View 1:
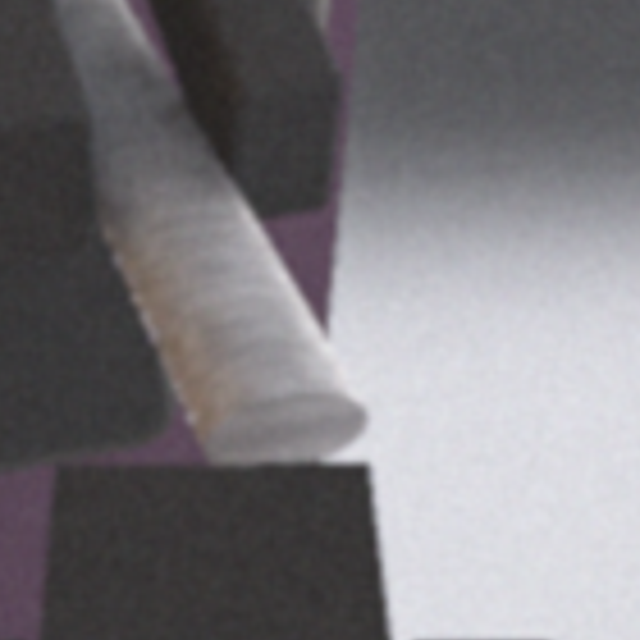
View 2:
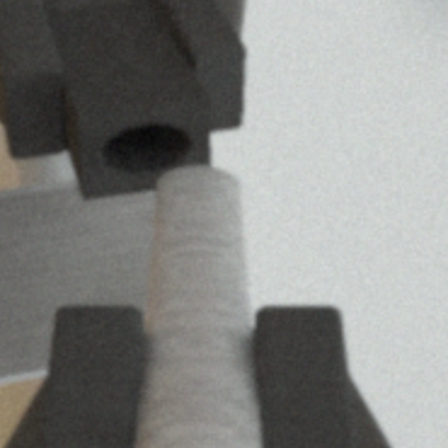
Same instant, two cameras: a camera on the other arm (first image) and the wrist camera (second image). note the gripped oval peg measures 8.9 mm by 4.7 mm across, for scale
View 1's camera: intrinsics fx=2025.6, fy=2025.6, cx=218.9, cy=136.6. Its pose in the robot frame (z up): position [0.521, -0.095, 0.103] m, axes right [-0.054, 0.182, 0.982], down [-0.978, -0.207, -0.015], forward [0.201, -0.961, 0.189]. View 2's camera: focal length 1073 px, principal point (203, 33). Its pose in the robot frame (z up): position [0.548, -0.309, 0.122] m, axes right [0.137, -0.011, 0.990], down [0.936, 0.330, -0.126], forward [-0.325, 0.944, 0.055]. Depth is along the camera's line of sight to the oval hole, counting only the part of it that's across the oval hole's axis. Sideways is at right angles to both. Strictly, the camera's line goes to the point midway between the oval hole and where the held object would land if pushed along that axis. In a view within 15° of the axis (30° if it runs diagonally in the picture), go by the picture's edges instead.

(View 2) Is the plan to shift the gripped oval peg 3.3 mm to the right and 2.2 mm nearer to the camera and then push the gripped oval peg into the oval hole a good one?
Not yet. That move goes the wrong way. Swing the gripped oval peg's back end 13° to the right and 8° further from the camera, pivoting on its leading end. Shift the gripped oval peg 3.3 mm to the left and 2.2 mm nearer to the camera. Then slide it straight in.
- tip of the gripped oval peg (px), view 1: (287, 433)
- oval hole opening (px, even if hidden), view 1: (213, 550)
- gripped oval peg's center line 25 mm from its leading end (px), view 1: (169, 207)
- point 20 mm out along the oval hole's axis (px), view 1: (209, 313)
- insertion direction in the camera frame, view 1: [0.01, 0.49, -0.87]
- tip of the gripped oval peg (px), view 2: (199, 186)
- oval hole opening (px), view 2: (146, 150)
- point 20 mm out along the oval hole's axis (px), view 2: (191, 245)
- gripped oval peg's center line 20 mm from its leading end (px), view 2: (198, 291)
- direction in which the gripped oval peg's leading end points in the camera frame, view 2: [0.00, -0.32, 0.95]
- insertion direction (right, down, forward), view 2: [-0.26, -0.35, 0.90]
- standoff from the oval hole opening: 8.0 mm
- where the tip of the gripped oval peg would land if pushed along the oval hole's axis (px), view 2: (181, 151)
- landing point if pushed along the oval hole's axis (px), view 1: (294, 536)
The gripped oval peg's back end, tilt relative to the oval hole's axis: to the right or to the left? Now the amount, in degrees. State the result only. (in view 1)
left, 15°
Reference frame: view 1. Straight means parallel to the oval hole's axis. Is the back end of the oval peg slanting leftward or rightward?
It slants leftward.
